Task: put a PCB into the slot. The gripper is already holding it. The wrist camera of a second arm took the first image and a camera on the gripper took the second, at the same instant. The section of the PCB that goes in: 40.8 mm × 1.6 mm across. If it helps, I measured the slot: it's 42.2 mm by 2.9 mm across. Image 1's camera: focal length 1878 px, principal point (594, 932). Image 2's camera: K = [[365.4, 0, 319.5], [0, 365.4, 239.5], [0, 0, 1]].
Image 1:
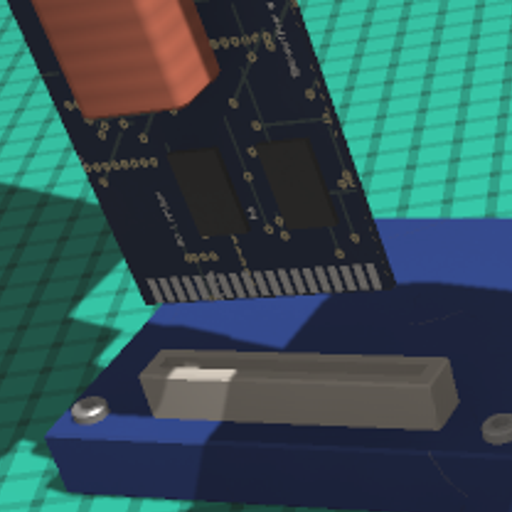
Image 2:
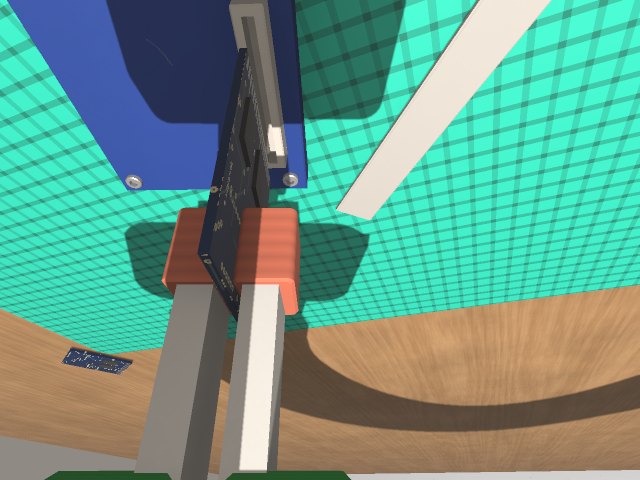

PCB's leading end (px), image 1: (267, 295)
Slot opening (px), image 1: (289, 365)
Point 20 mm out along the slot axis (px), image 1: (248, 232)
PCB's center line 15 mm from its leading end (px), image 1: (225, 191)
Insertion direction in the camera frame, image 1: [0.16, 0.68, 0.71]
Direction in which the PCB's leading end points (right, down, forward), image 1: [0.25, 0.68, 0.69]
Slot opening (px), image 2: (262, 102)
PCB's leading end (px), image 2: (257, 127)
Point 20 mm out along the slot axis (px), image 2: (252, 150)
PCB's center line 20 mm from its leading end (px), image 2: (249, 189)
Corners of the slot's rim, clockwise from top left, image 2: (240, 16), (253, 16), (277, 163), (268, 163)
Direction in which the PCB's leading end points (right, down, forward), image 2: [0.00, -0.85, 0.53]
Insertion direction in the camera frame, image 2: [0.02, -0.79, 0.61]
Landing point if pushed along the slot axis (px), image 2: (262, 102)
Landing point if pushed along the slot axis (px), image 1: (289, 366)
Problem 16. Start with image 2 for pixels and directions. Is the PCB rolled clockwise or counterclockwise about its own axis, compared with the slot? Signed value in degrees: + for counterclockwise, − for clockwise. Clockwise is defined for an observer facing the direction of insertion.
-2
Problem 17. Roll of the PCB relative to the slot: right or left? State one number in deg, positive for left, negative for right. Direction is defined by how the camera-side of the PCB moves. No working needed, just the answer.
-2
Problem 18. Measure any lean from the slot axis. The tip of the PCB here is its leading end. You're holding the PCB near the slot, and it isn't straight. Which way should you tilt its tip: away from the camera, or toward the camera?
away
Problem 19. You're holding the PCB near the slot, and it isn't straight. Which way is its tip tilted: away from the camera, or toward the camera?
toward
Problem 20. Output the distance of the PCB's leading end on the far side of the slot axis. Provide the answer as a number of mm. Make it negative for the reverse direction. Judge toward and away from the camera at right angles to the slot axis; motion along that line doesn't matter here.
0.0
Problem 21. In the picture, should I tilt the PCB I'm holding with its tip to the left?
No
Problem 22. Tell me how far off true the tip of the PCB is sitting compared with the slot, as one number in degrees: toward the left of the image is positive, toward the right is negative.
3°
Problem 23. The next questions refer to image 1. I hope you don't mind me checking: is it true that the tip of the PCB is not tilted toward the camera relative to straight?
No
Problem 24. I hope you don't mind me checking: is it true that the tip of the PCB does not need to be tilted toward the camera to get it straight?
Yes
